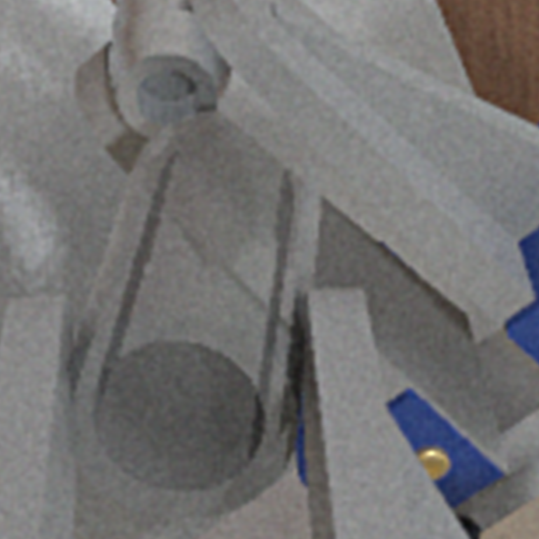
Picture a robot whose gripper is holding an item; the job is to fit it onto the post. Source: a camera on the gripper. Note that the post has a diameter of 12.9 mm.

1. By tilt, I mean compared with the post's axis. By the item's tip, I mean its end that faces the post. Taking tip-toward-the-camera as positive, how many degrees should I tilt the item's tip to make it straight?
7 degrees
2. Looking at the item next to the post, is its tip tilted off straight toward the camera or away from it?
Its tip is tilted off away from the camera.
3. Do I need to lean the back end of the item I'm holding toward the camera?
No.
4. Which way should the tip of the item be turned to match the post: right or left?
Left
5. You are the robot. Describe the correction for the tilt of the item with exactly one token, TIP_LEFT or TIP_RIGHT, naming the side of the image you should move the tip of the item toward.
TIP_LEFT
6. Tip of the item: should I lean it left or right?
Left.
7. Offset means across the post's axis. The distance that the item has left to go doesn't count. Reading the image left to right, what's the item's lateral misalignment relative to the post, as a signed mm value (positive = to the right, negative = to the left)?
+6.0 mm
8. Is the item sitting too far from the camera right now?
Yes
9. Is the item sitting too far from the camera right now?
Yes
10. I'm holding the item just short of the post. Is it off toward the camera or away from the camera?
It's off away from the camera.
